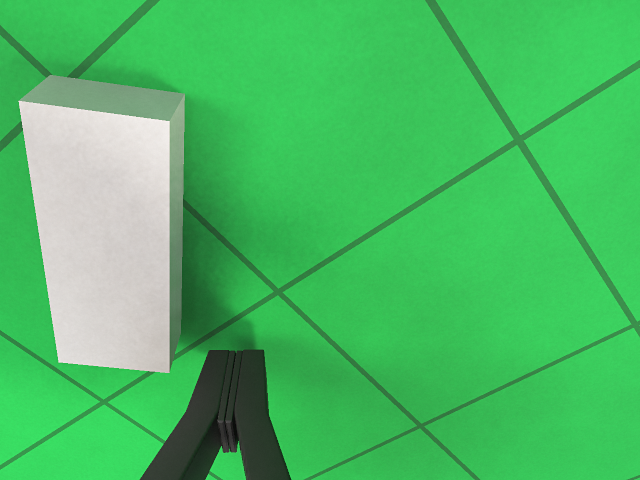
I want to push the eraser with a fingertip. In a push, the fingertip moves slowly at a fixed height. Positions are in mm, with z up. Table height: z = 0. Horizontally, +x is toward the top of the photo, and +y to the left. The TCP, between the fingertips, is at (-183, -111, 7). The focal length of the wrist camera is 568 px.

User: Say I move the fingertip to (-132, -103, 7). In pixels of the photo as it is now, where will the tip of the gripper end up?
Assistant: (169, 166)

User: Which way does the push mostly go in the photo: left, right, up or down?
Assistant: up

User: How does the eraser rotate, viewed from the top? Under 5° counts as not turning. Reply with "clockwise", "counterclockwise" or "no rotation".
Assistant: counterclockwise

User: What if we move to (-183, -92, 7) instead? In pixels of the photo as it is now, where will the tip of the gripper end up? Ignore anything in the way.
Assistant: (155, 365)

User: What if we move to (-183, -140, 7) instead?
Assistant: (363, 365)
